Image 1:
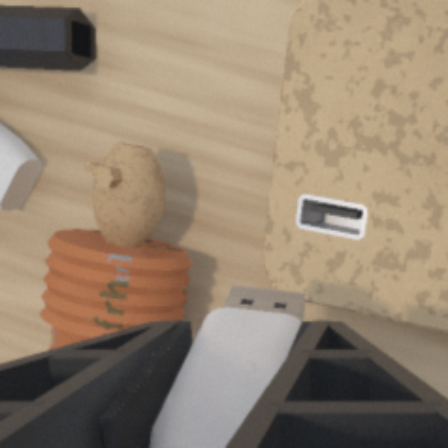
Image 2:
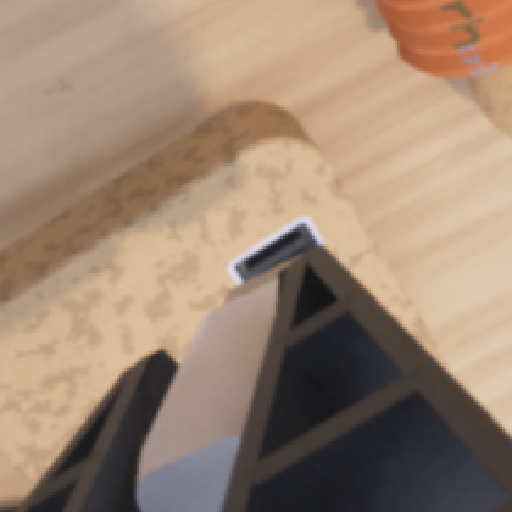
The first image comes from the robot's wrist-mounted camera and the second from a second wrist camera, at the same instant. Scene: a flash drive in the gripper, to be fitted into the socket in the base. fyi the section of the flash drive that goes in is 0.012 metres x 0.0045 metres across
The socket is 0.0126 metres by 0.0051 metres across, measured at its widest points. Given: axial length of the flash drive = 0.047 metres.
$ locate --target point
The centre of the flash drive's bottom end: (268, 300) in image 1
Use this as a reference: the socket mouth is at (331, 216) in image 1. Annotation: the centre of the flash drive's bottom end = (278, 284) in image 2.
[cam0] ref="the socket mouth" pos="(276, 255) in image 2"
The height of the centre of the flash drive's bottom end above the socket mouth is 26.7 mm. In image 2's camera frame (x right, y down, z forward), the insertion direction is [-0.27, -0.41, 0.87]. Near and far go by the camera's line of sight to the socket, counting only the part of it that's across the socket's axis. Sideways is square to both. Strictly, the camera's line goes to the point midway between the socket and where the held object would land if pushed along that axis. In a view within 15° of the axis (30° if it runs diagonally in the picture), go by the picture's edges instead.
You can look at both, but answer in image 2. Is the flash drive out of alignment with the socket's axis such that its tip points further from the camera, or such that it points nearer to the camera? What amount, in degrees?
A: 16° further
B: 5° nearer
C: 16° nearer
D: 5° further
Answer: A
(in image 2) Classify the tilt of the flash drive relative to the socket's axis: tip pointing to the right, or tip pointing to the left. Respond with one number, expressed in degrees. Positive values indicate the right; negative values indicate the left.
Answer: 17
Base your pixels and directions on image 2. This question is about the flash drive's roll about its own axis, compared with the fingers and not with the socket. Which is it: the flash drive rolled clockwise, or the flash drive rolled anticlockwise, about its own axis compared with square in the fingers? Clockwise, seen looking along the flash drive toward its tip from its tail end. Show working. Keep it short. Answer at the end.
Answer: Across its tip, its midline runs from (269, 269) to (286, 299)
Square in the fingers, that would run from (267, 270) to (288, 298)
So it's rolled about 7° clockwise
So: Clockwise
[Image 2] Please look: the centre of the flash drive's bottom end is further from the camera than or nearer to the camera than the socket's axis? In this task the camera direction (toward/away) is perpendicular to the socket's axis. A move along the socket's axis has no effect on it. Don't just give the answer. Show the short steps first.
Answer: Image 2: tip at (278, 284), socket at (276, 255)
Image 1: tip at (268, 300), socket at (331, 216)
Let g be the gap along the axis, d the offset away from image 2's camera, and s the offset to the right in image 2
s ≈ -1.6 mm
In image 2 it looks 3.3 mm out along the axis: 0.53 g + 0.85 d + 0.01 s = 3.3
In image 1 it looks 12.7 mm across the axis (down is positive): -0.94 d - 0.33 s = 12.7
Solving: g = 27.0 mm, d = -12.9 mm
So: Nearer
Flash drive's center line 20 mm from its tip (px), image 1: (247, 361)
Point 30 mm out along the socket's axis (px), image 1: (266, 222)
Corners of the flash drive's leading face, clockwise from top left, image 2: (227, 289), (311, 249), (329, 279), (245, 318)
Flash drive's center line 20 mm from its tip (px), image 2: (253, 356)
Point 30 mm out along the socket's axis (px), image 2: (336, 366)
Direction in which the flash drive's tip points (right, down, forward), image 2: [0.12, -0.31, 0.94]
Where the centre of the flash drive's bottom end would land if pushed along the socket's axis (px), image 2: (230, 193)
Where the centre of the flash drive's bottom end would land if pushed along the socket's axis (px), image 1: (325, 283)
